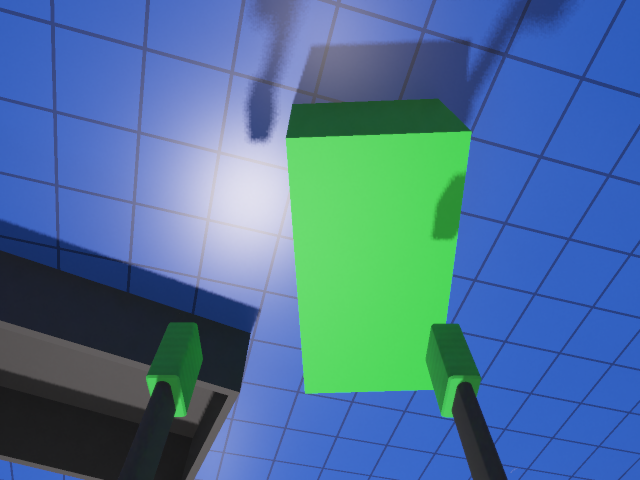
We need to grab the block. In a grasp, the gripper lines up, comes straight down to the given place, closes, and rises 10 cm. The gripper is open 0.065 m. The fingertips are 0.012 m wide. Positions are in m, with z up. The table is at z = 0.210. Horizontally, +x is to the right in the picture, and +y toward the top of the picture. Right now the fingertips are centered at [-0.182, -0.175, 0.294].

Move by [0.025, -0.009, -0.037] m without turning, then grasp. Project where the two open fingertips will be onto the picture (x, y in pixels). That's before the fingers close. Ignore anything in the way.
[294, 289] and [471, 290]

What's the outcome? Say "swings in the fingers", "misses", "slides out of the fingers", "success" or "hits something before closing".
misses
